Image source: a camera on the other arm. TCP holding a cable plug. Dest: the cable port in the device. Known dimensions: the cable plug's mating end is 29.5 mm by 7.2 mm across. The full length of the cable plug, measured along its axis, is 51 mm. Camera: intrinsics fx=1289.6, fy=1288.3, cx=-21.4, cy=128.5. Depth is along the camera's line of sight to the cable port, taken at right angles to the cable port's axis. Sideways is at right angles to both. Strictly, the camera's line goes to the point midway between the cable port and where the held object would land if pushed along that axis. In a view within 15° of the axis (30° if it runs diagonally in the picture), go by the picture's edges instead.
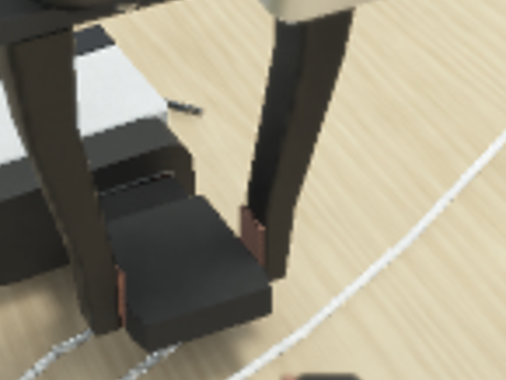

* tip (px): (123, 200)
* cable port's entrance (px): (119, 201)
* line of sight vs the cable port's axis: 43 deg
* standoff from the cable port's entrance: 0.2 mm
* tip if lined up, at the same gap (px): (119, 201)
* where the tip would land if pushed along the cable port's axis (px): (123, 200)

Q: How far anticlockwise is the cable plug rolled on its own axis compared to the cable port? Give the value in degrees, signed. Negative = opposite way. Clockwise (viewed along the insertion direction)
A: -3

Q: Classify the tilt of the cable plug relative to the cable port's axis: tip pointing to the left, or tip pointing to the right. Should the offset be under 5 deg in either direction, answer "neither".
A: neither
